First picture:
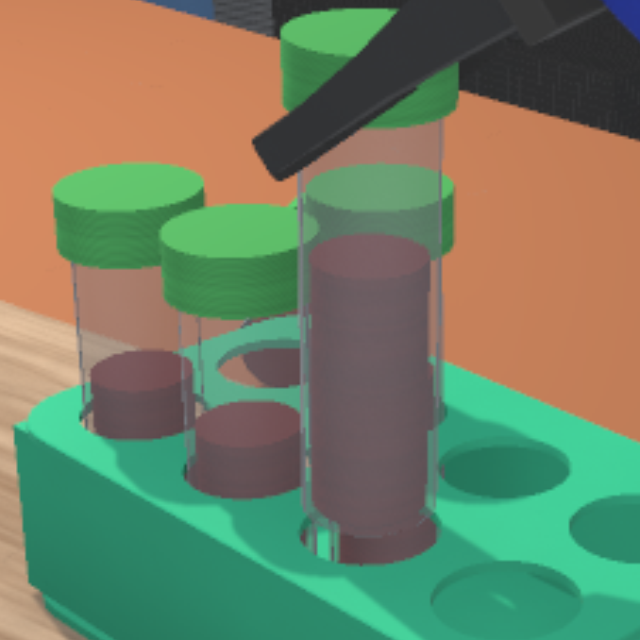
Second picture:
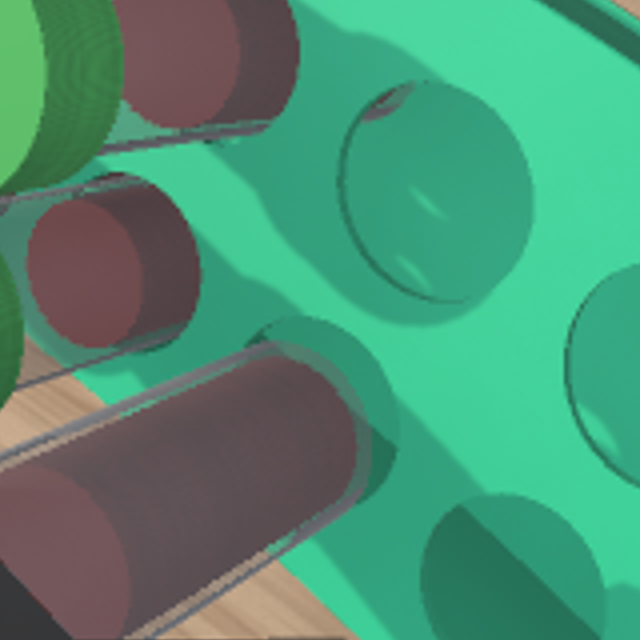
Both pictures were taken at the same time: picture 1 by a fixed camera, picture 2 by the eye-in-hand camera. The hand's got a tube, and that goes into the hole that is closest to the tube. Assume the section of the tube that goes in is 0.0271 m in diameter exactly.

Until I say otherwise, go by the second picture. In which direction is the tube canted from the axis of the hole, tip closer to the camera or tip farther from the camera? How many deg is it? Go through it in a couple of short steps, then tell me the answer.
If it were straight, the tube would be seen about 35° from end-on
It's seen about 34° from end-on
Its back end leans 35 - 34 = 1° closer to the camera, so its tip points farther from the camera
=> Farther, 1°
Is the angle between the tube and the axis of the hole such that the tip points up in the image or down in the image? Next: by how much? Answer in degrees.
Up, 2°
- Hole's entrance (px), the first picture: (370,529)
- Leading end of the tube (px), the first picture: (369,505)
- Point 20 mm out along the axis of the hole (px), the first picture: (368,441)
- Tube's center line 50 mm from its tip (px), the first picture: (369,278)
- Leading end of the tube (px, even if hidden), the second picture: (291,433)
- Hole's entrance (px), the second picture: (311,415)
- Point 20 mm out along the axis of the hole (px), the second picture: (237,450)
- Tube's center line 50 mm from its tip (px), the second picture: (73,550)
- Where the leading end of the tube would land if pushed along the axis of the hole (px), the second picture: (313,423)
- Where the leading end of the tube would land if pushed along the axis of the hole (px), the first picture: (370,532)
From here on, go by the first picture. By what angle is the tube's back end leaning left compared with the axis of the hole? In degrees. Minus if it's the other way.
-1
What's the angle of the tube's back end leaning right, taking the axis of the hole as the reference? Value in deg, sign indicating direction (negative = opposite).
1
